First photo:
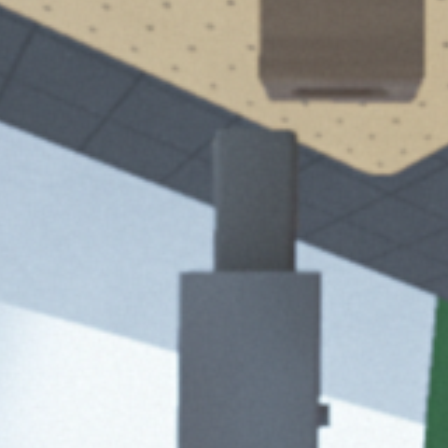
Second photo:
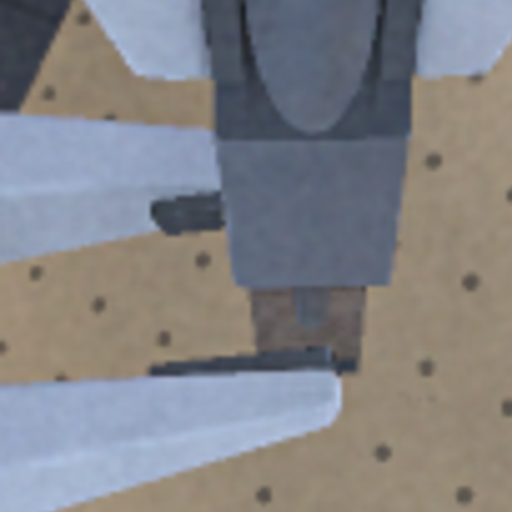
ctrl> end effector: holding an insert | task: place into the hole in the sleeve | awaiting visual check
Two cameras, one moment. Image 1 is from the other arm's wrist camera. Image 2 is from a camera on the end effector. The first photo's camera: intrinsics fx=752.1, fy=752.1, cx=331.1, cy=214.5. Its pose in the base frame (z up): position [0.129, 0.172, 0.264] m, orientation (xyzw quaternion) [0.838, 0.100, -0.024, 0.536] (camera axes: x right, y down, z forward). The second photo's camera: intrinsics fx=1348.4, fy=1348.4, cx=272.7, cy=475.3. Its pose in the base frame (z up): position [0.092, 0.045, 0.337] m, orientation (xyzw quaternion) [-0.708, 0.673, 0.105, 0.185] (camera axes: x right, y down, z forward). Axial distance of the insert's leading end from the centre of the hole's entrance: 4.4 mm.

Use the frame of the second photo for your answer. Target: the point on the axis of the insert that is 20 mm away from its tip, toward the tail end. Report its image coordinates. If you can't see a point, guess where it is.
(312, 183)
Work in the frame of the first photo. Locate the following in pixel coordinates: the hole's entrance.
(341, 93)
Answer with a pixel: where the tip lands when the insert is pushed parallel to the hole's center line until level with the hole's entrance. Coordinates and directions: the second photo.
(312, 302)
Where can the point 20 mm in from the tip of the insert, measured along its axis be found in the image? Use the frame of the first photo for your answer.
(254, 302)
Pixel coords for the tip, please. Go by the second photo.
(312, 284)
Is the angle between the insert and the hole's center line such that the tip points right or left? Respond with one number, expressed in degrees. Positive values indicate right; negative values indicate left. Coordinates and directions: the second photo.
0
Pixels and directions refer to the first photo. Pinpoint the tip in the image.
(256, 131)
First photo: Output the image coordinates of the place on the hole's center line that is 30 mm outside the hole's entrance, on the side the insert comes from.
(339, 352)
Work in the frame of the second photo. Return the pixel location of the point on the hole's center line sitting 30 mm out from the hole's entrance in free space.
(304, 39)
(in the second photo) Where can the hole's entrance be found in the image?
(306, 213)
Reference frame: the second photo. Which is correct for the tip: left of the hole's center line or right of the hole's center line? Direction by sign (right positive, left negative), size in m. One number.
0.0006
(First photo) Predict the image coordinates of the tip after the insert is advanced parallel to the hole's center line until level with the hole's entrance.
(257, 93)
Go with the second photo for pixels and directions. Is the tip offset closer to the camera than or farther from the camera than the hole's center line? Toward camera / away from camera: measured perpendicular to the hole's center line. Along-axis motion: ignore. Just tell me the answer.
closer
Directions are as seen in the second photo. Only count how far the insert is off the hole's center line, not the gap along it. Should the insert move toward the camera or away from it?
away
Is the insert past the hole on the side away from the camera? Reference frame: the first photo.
Yes
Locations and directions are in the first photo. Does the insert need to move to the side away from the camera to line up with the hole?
No
